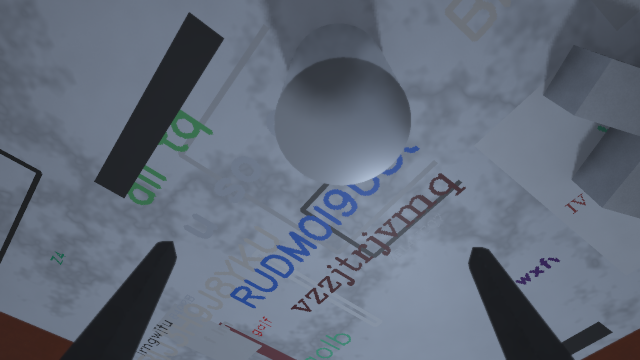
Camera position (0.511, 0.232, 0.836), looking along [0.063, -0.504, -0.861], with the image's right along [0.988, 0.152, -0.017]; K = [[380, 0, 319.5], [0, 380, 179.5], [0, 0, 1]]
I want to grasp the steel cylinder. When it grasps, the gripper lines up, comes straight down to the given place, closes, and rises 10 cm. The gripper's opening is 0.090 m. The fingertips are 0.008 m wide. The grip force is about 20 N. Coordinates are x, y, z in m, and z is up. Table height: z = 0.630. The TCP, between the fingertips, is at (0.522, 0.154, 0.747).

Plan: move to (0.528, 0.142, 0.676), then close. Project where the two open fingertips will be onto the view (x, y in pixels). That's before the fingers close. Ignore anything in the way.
(238, 172) and (425, 176)

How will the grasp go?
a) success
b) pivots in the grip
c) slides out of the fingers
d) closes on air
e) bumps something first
d

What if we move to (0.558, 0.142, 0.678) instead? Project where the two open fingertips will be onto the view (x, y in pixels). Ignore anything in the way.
(301, 184) and (487, 187)

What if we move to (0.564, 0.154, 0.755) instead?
(310, 287) and (617, 294)

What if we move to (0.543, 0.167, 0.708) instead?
(265, 162) and (501, 166)

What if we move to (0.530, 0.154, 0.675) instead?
(245, 149) and (437, 152)
